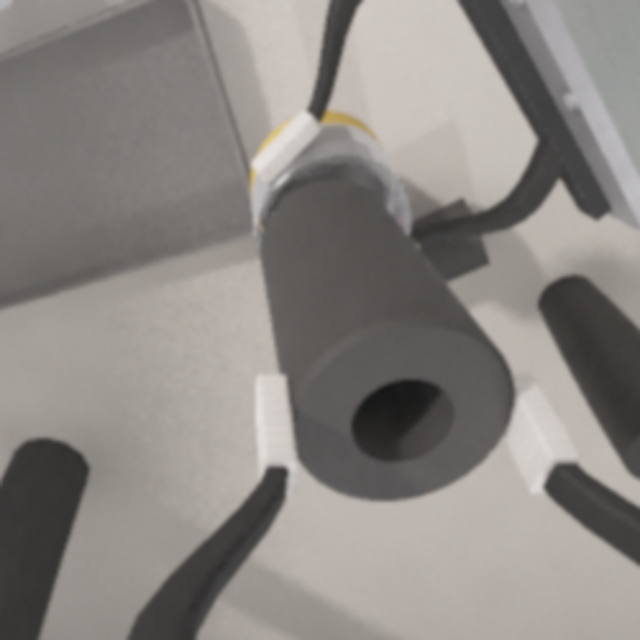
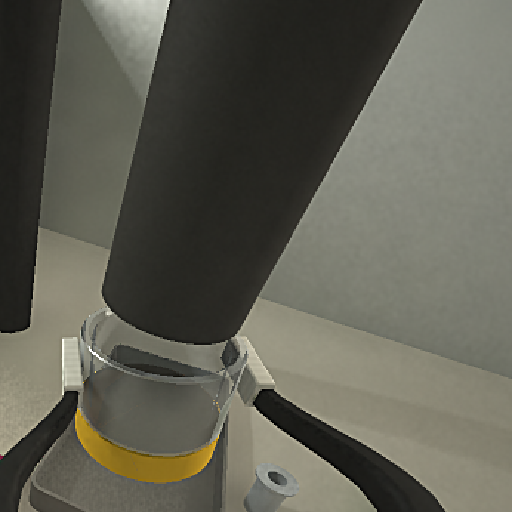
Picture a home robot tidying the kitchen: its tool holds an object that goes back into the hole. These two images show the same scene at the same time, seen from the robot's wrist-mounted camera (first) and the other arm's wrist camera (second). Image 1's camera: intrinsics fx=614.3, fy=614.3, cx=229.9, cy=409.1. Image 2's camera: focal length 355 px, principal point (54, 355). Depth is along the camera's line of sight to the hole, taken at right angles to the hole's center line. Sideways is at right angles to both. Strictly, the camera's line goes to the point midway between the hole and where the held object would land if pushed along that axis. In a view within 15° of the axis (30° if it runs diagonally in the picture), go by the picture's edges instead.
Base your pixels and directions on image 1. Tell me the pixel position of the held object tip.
(327, 249)
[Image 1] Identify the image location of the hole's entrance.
(333, 232)
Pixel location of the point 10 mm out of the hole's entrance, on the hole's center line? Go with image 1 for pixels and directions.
(338, 248)
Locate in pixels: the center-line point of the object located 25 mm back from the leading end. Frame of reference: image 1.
(341, 282)
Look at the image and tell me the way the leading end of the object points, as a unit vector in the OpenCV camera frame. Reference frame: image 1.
[-0.02, -0.56, 0.83]
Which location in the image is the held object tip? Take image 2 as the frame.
(169, 302)
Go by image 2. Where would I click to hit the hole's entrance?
(161, 334)
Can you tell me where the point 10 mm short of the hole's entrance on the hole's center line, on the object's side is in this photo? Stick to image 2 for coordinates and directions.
(167, 303)
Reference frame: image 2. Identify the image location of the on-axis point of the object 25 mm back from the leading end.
(202, 214)
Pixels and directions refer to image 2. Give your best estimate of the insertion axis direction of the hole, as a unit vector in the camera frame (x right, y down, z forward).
[-0.01, 0.84, 0.54]
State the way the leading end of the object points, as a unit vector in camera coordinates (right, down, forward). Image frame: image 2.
[-0.13, 0.77, 0.62]
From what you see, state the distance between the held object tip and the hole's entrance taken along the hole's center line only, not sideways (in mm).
9.0
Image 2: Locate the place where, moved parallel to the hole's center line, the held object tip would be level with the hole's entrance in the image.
(163, 329)
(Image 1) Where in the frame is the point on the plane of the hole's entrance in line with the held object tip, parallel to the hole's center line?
(323, 235)
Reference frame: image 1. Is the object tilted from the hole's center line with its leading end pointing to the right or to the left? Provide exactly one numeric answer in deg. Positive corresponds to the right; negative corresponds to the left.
-3.1
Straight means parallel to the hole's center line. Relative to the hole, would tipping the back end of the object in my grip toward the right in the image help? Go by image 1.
No
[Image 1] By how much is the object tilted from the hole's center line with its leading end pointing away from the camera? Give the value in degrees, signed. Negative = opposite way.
8.4
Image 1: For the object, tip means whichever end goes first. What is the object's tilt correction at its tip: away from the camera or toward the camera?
The tip needs 8.4° toward the camera.
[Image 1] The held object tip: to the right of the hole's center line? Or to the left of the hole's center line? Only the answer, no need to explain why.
Left
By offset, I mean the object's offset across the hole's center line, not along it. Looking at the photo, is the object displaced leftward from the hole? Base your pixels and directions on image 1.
Yes
